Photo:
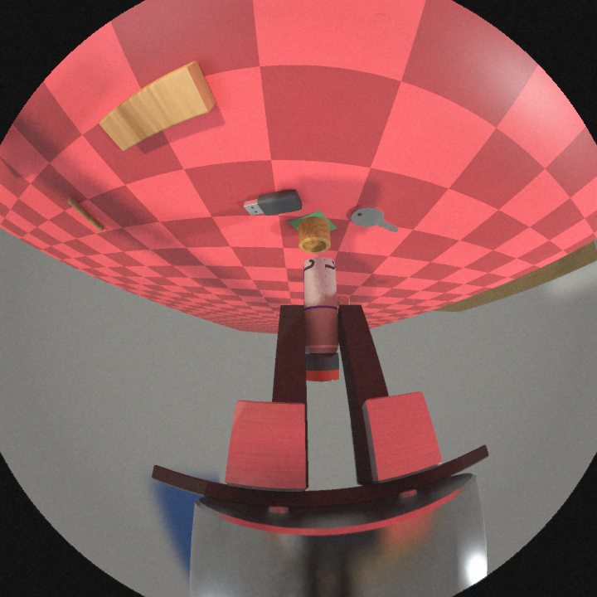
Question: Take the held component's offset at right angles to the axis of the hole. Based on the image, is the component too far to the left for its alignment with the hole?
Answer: No
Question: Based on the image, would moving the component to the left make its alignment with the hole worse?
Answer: No
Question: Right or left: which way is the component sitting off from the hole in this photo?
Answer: right
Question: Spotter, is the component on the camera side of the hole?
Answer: Yes
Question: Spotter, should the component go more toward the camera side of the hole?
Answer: No
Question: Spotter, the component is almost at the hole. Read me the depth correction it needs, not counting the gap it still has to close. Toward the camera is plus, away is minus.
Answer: -30 mm
